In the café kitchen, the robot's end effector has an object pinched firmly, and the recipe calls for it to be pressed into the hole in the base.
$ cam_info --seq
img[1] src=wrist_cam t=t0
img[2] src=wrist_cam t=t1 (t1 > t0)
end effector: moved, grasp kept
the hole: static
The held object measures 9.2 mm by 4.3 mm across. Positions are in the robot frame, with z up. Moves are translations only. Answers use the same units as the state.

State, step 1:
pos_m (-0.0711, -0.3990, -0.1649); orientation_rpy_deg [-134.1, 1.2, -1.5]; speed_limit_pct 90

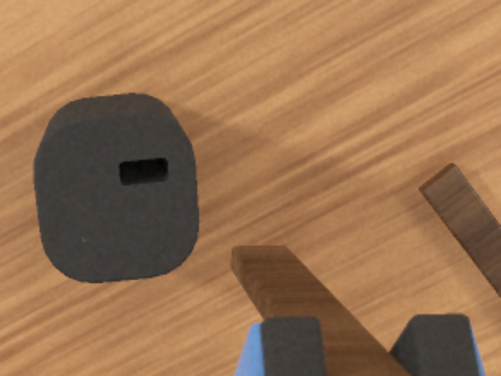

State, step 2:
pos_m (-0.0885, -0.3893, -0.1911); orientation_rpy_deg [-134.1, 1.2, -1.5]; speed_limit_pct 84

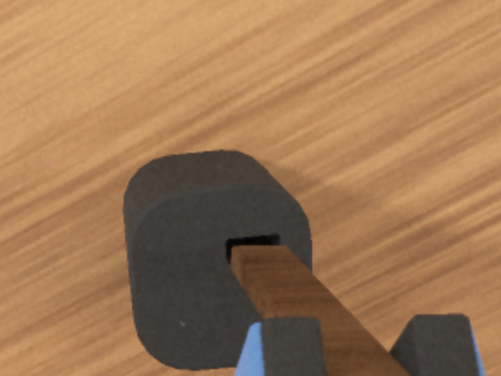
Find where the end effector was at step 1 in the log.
(-0.0711, -0.3990, -0.1649)
